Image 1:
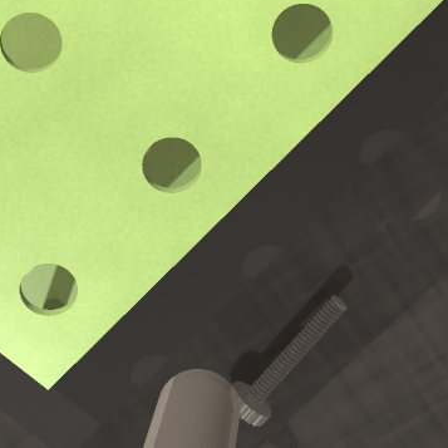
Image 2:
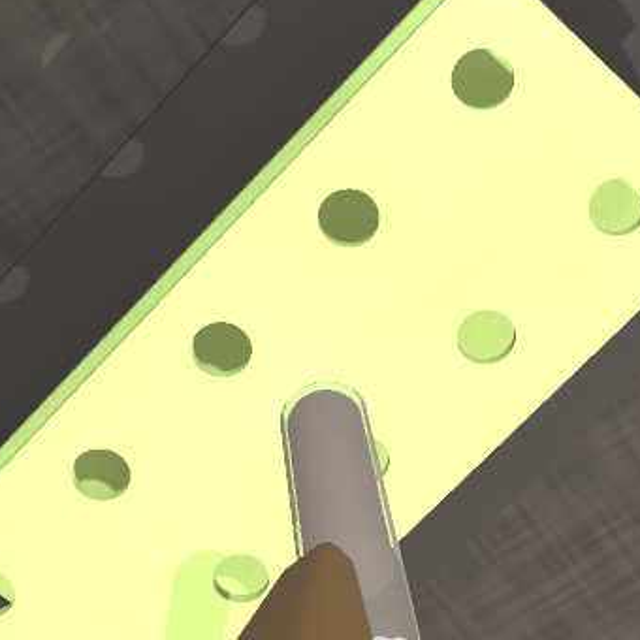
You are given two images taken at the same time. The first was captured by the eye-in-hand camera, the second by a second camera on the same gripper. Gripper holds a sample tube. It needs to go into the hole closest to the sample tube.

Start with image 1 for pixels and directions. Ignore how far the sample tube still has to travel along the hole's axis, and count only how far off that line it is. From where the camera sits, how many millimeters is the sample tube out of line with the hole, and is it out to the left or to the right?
1.9 mm, to the right

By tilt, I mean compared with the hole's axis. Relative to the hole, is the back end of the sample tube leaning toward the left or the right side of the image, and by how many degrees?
Toward the left side, 7 degrees

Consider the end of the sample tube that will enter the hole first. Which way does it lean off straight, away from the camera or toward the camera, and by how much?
Away from the camera, 9°

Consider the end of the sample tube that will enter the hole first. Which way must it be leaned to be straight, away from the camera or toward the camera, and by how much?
Toward the camera, 9°

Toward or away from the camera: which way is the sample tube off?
Away from the camera

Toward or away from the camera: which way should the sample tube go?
Toward the camera

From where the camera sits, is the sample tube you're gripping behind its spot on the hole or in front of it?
Behind
